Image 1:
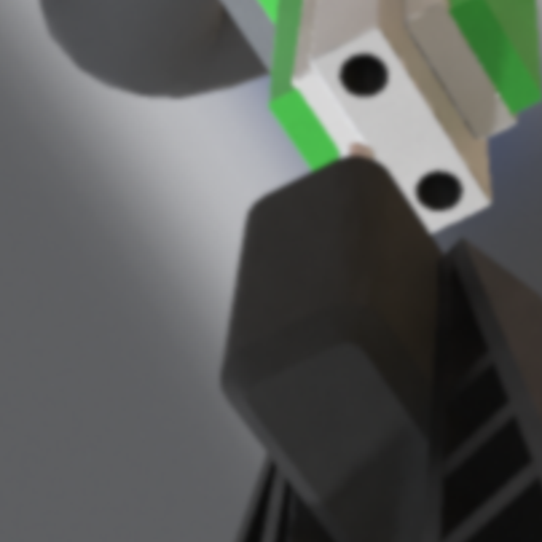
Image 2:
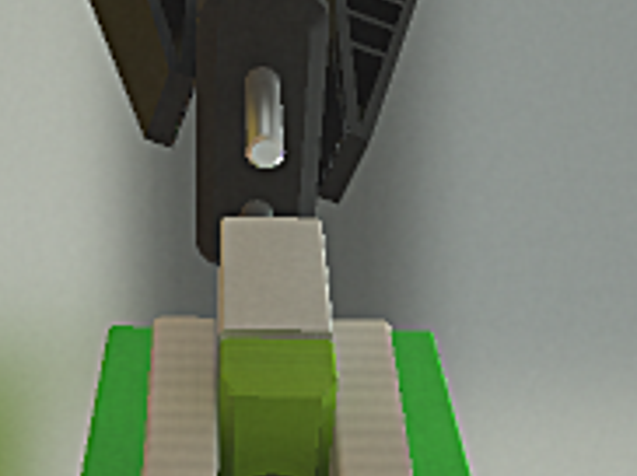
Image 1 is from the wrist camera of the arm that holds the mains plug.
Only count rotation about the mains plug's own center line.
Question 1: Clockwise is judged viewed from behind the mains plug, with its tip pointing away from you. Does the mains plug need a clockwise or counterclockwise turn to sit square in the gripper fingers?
counterclockwise
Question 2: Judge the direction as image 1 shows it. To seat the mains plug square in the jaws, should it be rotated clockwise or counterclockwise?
counterclockwise
